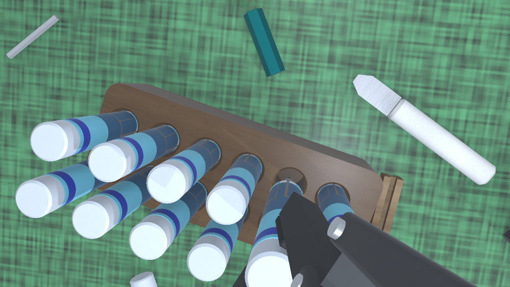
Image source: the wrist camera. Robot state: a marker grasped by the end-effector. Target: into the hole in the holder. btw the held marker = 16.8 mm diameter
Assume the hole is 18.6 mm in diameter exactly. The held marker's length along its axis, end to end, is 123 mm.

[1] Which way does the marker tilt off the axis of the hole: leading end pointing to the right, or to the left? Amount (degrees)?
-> Right, 1°
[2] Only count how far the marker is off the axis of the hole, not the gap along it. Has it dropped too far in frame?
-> No
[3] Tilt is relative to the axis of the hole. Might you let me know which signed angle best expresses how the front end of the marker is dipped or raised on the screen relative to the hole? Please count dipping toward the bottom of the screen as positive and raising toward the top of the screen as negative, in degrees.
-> -2°
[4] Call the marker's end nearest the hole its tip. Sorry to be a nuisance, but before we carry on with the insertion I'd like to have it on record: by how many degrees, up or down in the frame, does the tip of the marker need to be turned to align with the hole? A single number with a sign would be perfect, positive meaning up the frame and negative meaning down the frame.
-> -2°
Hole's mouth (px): (289, 184)
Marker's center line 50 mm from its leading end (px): (284, 204)
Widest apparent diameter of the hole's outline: 32 px
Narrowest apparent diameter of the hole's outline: 31 px
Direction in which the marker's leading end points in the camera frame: [0.12, -0.17, 0.98]
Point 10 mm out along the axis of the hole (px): (289, 188)
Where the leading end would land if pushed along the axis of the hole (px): (289, 175)
